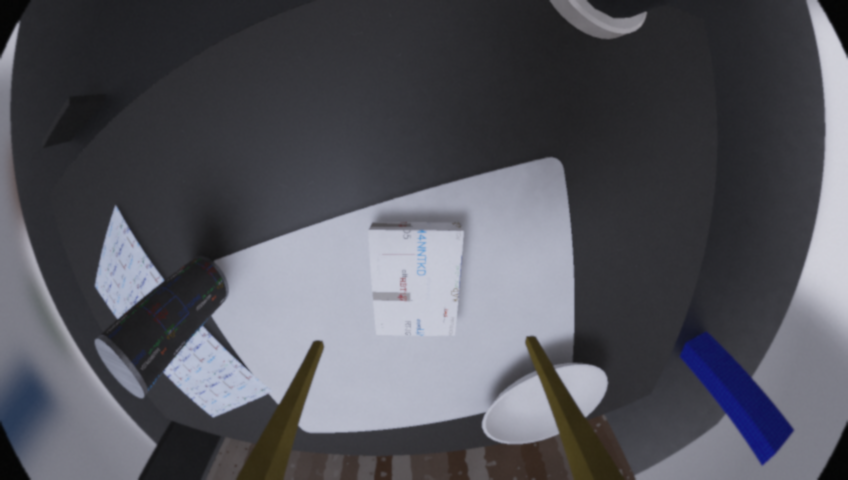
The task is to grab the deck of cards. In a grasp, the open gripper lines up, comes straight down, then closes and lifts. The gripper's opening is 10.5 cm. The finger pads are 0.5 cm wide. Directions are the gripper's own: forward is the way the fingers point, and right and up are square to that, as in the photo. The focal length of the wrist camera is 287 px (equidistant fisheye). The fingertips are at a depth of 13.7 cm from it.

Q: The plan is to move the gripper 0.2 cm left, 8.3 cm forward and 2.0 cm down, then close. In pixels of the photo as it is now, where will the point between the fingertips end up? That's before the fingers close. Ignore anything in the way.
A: (421, 292)

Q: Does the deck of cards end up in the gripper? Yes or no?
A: Yes
